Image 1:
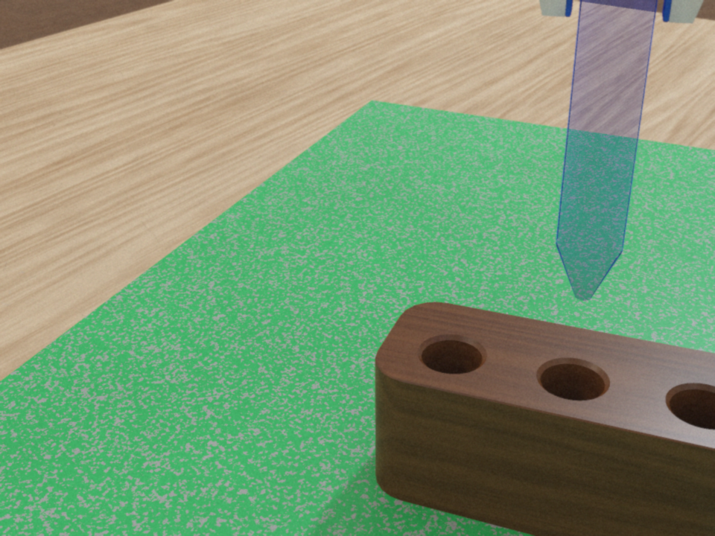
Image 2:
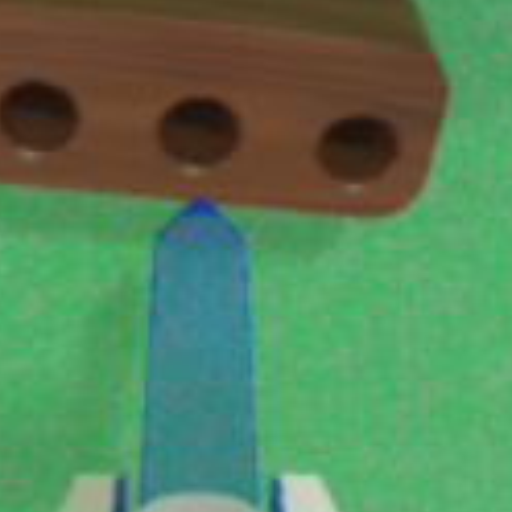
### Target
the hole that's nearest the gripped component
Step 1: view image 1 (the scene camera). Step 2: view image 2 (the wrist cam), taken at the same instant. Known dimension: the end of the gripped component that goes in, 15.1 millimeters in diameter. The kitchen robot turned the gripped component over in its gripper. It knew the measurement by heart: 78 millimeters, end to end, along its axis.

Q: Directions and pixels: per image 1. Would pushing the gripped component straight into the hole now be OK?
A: Yes. It's lined up and straight, so push it straight in.
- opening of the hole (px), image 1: (572, 378)
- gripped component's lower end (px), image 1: (583, 296)
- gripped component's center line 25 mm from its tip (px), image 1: (594, 201)
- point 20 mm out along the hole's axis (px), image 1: (581, 310)
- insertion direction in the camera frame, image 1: [0.01, 0.87, 0.48]
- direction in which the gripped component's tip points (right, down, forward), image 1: [0.01, 0.88, 0.48]
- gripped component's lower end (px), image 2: (199, 205)
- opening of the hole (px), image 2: (199, 136)
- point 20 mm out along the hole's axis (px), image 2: (199, 194)
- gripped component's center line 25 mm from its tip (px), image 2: (199, 296)
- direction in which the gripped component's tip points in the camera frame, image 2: [0.00, -0.63, 0.78]
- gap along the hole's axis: 23.8 mm
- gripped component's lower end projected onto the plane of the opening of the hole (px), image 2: (199, 135)
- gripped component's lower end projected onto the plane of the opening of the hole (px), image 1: (572, 378)
